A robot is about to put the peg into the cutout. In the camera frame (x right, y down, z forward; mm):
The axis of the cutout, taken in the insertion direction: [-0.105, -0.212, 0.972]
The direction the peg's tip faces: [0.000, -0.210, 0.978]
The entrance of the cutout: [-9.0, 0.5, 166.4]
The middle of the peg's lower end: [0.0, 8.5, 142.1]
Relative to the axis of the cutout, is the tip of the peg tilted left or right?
right

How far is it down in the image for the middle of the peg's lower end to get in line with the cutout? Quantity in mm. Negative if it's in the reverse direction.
-2.7

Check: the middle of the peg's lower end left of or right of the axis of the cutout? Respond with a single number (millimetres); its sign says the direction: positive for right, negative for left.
6.3
